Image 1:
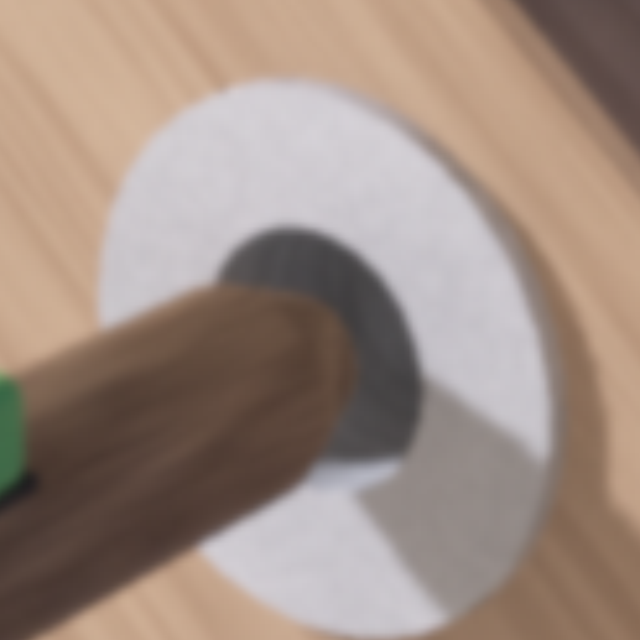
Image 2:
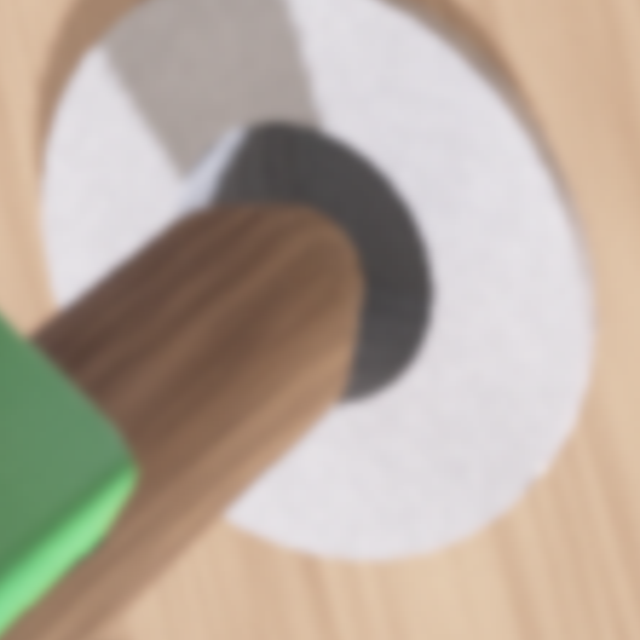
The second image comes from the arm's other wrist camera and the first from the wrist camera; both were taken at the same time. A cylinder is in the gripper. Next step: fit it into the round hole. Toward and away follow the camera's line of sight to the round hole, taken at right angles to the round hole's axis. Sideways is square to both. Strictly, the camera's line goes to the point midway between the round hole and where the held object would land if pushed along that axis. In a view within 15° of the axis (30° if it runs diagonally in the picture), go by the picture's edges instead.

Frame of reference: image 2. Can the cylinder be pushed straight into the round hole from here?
Yes. It's lined up and straight, so push it straight in.

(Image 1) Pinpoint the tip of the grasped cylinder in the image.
[306, 355]

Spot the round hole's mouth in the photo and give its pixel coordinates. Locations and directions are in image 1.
[311, 358]

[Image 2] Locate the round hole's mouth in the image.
[301, 263]

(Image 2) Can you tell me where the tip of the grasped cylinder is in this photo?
[301, 270]

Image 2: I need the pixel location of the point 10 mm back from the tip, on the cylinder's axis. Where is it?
[201, 357]

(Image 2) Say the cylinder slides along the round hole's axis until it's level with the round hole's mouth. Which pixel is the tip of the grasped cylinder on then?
[302, 268]

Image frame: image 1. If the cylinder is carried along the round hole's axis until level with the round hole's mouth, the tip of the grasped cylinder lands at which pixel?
[308, 354]

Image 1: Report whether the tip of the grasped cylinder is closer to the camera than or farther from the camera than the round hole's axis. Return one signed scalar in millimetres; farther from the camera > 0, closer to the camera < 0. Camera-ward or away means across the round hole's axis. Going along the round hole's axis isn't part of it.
0
